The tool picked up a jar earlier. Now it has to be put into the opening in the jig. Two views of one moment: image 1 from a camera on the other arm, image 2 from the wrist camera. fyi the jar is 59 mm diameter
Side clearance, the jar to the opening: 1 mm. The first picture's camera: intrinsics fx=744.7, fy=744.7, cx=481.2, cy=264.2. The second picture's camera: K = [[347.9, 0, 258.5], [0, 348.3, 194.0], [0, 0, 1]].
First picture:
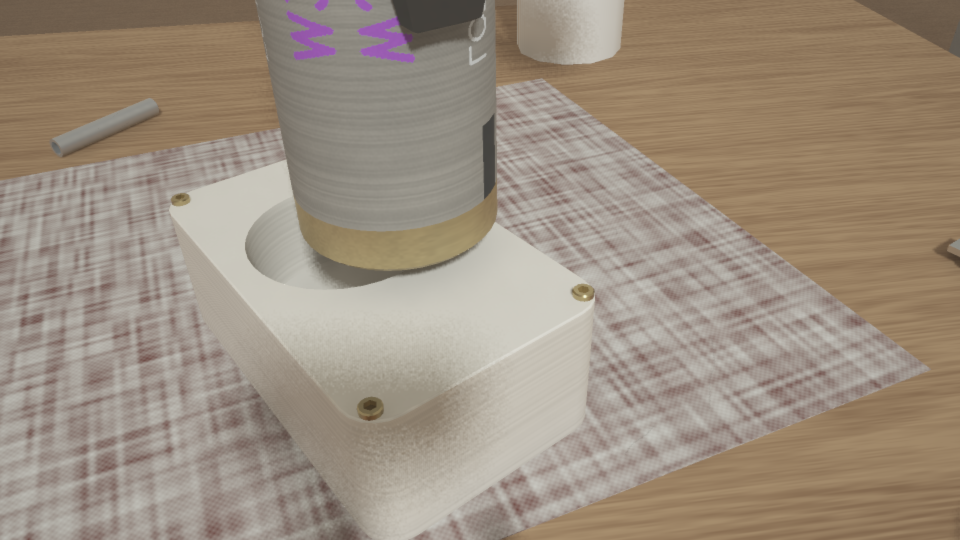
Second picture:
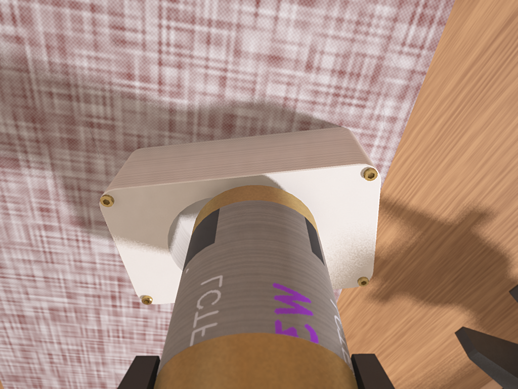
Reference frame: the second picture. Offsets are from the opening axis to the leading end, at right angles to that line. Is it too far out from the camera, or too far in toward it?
Too far in toward the camera, 13.8 mm.
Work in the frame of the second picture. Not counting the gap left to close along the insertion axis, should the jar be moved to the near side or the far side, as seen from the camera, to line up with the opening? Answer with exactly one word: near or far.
far
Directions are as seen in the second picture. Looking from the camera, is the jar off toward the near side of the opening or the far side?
Near side
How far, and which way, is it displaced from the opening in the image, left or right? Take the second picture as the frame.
13.7 mm right
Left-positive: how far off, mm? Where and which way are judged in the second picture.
-13.7 mm
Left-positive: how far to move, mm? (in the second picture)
13.7 mm
